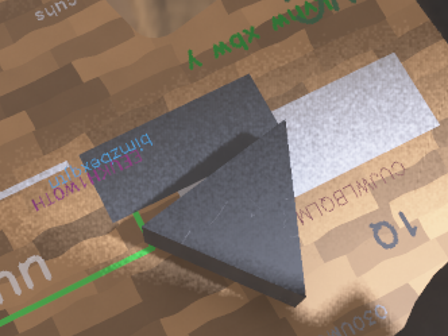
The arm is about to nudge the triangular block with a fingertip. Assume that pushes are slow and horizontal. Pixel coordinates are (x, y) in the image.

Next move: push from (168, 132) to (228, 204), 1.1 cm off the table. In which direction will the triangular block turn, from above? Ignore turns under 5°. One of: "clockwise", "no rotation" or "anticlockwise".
no rotation
